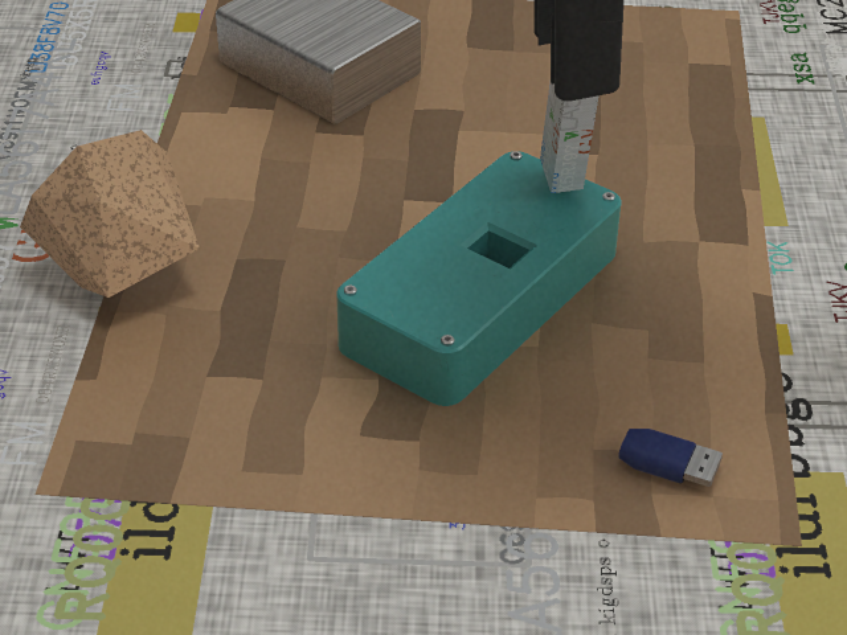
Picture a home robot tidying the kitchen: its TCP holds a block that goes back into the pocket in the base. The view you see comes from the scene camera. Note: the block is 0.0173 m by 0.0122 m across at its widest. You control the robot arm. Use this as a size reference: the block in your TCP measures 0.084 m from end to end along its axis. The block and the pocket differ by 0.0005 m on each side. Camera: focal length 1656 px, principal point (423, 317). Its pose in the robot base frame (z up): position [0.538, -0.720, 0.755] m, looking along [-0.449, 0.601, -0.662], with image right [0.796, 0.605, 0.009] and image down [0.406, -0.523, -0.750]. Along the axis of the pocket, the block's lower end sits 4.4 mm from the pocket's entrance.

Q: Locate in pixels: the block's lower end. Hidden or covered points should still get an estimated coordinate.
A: (561, 175)
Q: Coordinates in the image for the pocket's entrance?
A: (498, 245)
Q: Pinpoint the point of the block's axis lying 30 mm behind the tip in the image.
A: (569, 120)
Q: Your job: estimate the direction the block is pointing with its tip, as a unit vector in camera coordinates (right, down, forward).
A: [-0.03, 0.59, 0.81]
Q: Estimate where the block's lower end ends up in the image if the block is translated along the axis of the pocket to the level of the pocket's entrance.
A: (560, 185)
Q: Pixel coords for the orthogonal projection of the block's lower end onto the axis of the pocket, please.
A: (499, 235)
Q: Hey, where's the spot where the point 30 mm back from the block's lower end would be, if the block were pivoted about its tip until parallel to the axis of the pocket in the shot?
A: (566, 108)
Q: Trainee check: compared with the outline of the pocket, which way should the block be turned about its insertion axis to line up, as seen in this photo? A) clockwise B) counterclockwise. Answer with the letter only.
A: B
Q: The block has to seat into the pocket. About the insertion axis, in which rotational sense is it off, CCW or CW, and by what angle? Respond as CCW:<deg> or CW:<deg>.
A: CW:41
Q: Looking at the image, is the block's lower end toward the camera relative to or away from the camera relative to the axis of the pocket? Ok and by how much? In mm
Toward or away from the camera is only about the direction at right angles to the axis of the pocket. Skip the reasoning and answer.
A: Away, 37.9 mm
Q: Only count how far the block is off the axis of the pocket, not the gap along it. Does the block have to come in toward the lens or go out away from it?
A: in
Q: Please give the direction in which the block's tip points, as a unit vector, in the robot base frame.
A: [-0.15, 0.16, -0.98]
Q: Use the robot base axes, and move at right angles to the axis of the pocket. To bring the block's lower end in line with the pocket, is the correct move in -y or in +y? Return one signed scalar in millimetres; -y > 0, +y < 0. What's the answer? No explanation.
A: 43.3
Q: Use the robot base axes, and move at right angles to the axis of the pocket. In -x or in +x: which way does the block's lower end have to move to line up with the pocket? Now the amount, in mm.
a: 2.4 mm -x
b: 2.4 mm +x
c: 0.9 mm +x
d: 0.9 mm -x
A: b
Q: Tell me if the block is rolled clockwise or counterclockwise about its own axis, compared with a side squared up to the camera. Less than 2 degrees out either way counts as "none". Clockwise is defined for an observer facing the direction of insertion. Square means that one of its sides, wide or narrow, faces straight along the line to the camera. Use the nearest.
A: Counterclockwise
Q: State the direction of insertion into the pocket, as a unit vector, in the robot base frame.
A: [0.00, 0.00, -1.00]
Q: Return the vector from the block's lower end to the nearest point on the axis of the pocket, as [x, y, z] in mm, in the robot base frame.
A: [2.4, -43.3, 0.0]
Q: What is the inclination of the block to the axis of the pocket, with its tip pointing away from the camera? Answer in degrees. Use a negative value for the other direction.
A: 12
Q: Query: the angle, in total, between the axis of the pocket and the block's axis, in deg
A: 12 degrees
